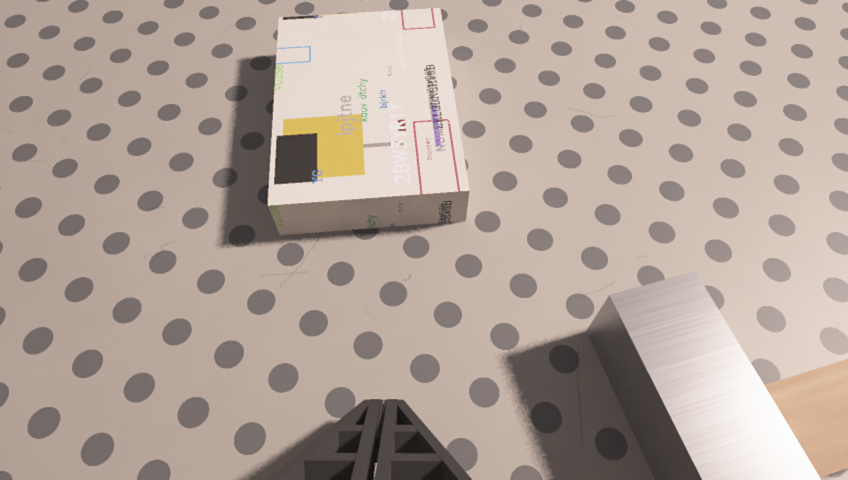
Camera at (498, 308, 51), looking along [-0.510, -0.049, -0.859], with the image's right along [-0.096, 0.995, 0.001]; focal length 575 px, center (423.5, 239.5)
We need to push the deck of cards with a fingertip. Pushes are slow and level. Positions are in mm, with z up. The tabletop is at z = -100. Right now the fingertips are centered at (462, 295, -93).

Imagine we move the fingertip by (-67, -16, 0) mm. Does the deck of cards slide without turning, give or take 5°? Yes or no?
Yes
